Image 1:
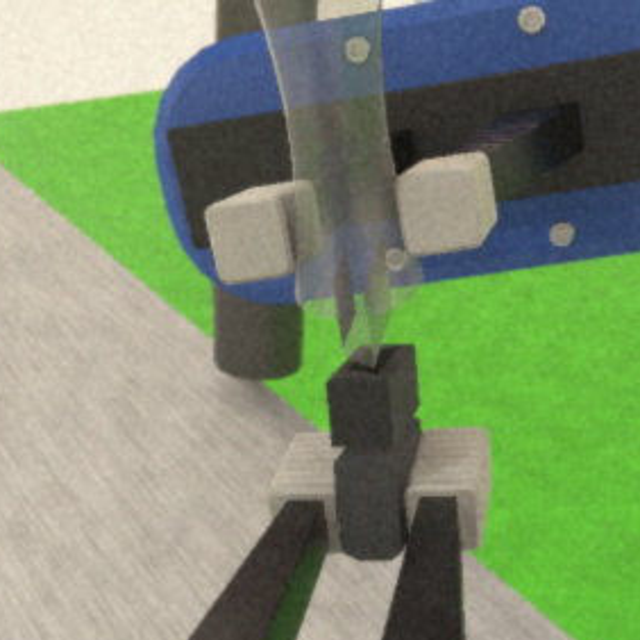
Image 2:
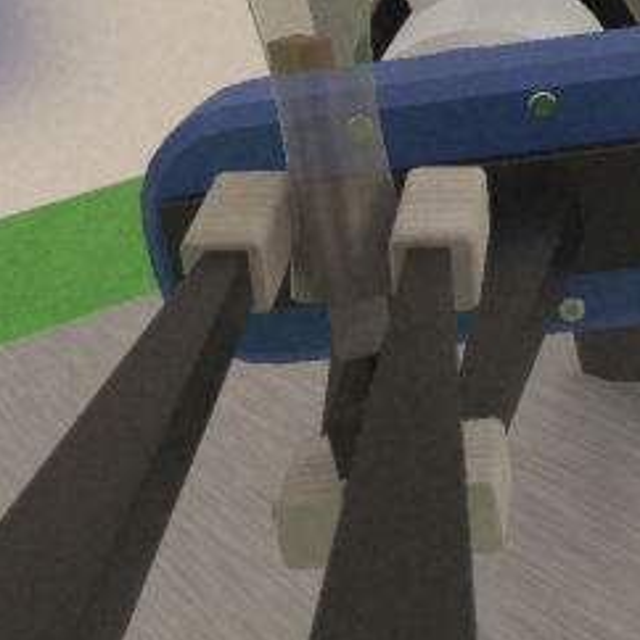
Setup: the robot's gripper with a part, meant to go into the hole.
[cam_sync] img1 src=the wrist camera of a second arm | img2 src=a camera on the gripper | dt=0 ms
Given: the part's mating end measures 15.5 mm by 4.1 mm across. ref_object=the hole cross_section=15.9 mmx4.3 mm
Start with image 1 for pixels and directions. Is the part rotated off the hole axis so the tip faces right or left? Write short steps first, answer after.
Tip at [367, 342]
30 mm back along its center line: [333, 95]
If it were straight, that would be at [346, 84]
The difference has a component of 13.3 px left
At about 8.89 px/mm, that's 13.3 / 8.89 = 1.5 mm
Its tail end leans asin(1.5 / 30) = 3° that way, so its tip points right
=> Right
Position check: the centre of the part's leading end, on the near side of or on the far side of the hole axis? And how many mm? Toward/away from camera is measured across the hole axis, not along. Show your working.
Image 1: tip at [367, 342], hole at [372, 360]
Image 2: tip at [367, 344], hole at [369, 370]
Let g be the gap along the axis, d the offset away from image 1's camera, and s the offset to the right in image 1
s ≈ -0.4 mm
In image 1 it looks 2.2 mm out along the axis: 0.98 g + 0.21 d = 2.2
In image 2 it looks 3.1 mm out along the axis: 0.87 g - 0.5 d + 0.02 s = 3.1
Solving: g = 2.6 mm, d = -1.7 mm
=> 1.7 mm to the near side
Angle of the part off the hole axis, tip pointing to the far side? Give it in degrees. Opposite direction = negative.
14
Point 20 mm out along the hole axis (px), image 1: [358, 195]
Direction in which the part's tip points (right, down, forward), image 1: [0.07, 0.82, 0.57]
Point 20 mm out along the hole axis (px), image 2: [333, 219]
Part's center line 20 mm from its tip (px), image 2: [339, 177]
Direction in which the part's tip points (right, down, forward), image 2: [0.14, 0.96, 0.25]
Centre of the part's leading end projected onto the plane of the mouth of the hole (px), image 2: [371, 362]
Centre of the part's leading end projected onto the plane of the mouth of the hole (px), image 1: [369, 363]
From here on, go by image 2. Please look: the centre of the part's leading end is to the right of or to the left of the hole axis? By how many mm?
0.5 mm right
